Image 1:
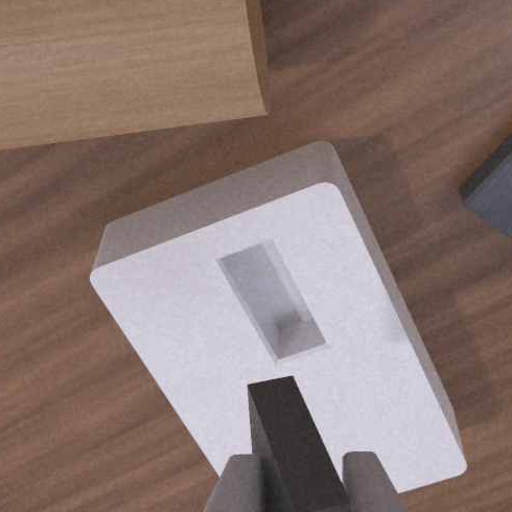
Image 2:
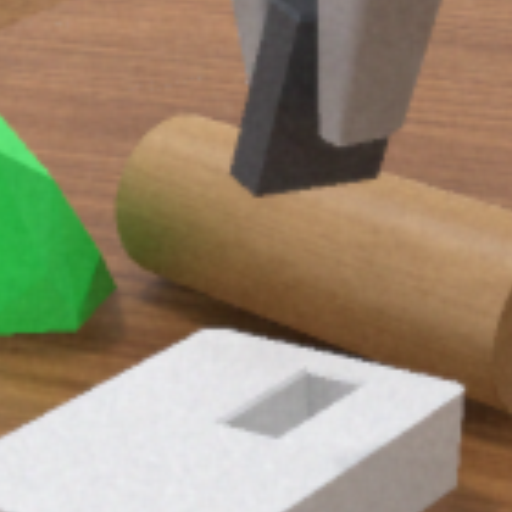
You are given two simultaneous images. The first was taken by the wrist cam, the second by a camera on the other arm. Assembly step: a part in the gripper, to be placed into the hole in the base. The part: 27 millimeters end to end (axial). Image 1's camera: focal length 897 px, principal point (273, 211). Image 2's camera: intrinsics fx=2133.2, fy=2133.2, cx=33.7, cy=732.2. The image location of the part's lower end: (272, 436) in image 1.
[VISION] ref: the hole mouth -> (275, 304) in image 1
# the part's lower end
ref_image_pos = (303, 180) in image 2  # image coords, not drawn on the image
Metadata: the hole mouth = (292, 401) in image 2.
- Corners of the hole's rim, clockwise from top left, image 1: (220, 260), (272, 241), (327, 345), (278, 362)
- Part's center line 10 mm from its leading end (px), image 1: (290, 483)
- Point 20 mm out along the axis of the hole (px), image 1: (274, 380)
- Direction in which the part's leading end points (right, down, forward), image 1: [-0.25, -0.43, 0.87]
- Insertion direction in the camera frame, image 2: [0.03, 0.85, 0.52]
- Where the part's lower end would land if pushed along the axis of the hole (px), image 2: (295, 399)
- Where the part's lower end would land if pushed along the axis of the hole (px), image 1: (273, 301)
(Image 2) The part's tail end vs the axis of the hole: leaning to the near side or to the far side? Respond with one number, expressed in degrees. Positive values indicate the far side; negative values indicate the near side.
-10
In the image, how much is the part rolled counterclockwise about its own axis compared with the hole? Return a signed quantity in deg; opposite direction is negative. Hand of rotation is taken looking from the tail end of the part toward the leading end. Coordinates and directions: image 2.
-22
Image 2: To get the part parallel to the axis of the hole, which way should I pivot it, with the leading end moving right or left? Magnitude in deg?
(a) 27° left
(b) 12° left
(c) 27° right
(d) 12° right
d
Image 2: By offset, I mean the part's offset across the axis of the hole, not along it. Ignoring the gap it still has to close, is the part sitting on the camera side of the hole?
No
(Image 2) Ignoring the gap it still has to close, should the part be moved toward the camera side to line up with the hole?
Yes
